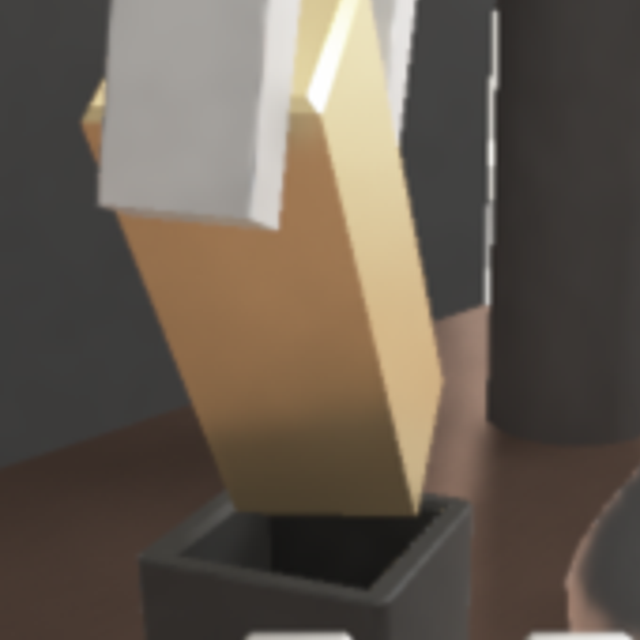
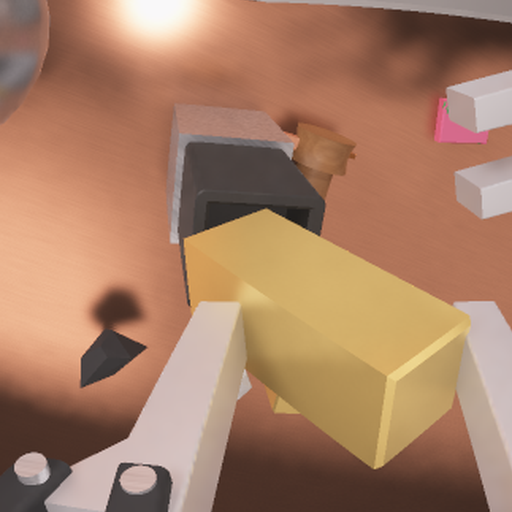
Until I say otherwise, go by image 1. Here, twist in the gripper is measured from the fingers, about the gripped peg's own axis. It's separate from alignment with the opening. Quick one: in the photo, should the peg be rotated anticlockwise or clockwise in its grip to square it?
It should be rotated anticlockwise in its grip.
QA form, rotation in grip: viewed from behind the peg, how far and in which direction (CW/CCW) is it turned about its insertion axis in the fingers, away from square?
4° CW
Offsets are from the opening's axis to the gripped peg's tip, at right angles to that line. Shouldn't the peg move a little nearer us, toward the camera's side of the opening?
Yes
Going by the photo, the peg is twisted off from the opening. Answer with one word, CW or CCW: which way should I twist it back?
CW
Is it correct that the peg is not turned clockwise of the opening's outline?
Yes
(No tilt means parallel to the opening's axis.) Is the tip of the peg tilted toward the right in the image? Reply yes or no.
yes
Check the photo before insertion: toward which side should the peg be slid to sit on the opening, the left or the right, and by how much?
The left, 4.1 mm
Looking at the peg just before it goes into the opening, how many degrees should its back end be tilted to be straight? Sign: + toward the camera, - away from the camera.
-26°
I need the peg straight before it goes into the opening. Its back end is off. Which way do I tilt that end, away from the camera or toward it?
Away from the camera.
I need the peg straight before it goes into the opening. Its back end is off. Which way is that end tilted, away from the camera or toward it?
Toward the camera.
